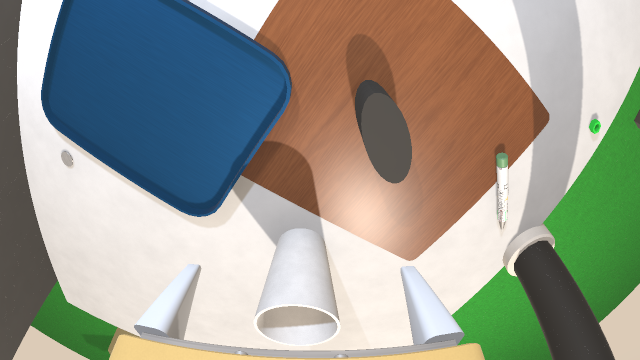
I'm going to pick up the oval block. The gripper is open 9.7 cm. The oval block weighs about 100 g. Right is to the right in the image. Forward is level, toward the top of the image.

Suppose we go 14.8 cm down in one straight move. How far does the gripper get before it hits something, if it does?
About 12.4 cm
